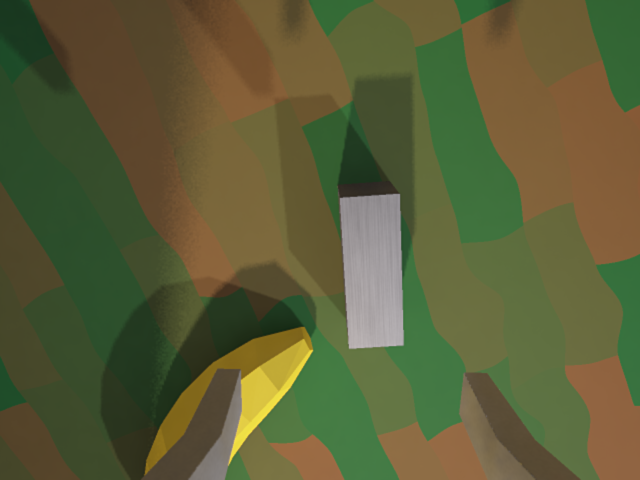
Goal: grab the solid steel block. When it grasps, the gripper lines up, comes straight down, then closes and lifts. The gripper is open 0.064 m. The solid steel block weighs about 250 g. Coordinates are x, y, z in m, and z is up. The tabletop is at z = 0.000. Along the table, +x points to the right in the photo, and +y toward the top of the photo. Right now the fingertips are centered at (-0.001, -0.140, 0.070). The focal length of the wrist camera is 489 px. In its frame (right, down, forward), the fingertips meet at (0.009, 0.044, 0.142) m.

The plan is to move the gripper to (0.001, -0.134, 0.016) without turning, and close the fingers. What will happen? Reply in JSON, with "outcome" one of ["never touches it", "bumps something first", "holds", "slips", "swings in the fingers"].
{"outcome": "holds"}

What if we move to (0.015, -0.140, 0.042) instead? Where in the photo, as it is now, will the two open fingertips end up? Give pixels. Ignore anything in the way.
(300, 343) and (485, 346)

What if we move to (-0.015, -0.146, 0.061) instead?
(199, 391) and (404, 394)

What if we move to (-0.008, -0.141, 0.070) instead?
(216, 394) and (435, 397)

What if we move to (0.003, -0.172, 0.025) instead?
(270, 394) and (432, 397)

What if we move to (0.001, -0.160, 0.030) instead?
(263, 375) and (431, 378)

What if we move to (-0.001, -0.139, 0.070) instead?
(241, 388) and (461, 392)
